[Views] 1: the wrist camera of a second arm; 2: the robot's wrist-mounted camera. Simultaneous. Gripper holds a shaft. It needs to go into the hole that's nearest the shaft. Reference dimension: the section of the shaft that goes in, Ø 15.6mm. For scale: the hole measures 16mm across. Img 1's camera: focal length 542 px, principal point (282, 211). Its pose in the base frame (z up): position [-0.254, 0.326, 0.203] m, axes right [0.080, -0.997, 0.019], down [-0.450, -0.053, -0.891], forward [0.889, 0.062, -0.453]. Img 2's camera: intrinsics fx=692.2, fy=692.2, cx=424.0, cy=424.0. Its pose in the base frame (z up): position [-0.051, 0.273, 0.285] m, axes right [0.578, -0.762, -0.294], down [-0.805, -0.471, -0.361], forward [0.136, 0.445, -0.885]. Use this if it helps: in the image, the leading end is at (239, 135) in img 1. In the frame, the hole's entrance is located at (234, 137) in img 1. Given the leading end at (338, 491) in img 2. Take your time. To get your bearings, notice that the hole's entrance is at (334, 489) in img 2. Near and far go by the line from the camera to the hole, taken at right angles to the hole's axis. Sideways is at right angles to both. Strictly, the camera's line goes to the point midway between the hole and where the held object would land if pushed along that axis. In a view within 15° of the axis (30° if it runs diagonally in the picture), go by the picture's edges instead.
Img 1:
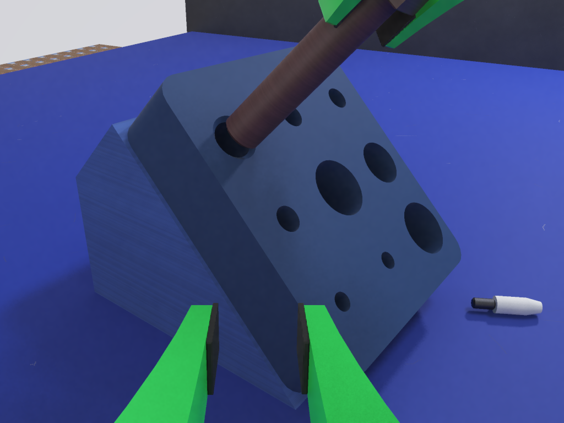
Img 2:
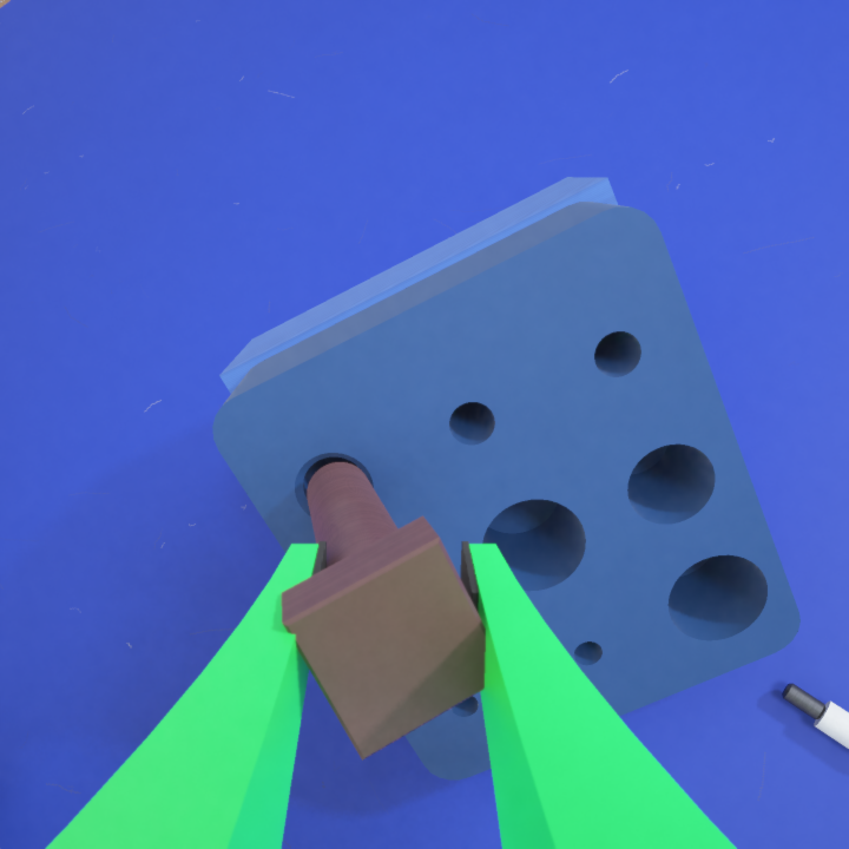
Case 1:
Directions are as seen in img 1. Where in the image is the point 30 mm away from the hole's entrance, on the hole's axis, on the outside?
(279, 93)
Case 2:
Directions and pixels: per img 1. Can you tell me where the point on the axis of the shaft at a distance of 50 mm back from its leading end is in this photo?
(330, 43)
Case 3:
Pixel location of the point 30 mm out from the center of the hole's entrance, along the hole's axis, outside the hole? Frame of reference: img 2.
(321, 550)
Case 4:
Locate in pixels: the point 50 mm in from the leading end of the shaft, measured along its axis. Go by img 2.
(365, 559)
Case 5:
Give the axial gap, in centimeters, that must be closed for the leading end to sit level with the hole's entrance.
0.18 cm
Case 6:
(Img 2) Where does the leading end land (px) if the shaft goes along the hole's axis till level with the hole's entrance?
(339, 488)
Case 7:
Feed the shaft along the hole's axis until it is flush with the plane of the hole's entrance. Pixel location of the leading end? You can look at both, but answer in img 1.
(237, 137)
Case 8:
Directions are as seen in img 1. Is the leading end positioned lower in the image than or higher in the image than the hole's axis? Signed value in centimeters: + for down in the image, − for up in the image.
0.07
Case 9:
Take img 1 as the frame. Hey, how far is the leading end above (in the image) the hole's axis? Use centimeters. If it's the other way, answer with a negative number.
-0.07
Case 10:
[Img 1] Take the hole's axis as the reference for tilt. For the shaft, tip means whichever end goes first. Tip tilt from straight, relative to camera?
15° toward the camera.
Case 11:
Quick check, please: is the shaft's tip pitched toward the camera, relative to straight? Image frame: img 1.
Yes
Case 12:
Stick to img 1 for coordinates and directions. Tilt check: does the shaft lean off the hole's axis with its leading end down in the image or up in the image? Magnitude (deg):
down, 1°
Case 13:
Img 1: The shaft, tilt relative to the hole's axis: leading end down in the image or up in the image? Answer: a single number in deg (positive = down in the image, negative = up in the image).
1
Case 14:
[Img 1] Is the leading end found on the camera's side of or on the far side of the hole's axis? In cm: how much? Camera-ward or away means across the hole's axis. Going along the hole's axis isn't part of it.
far side, 0.10 cm
